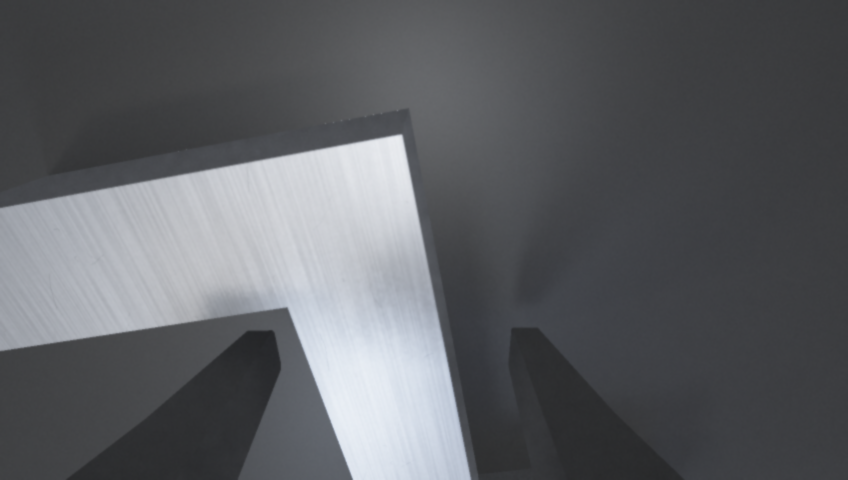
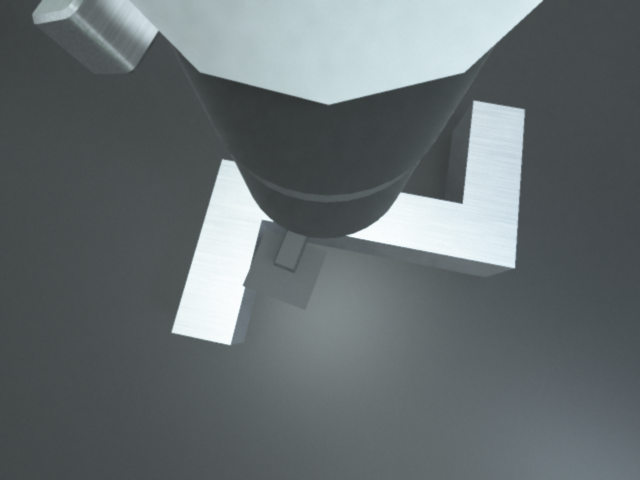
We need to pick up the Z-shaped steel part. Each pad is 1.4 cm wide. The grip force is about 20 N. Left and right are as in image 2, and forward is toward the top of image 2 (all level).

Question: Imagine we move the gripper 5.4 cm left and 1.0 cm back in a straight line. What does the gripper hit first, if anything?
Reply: The Z-shaped steel part
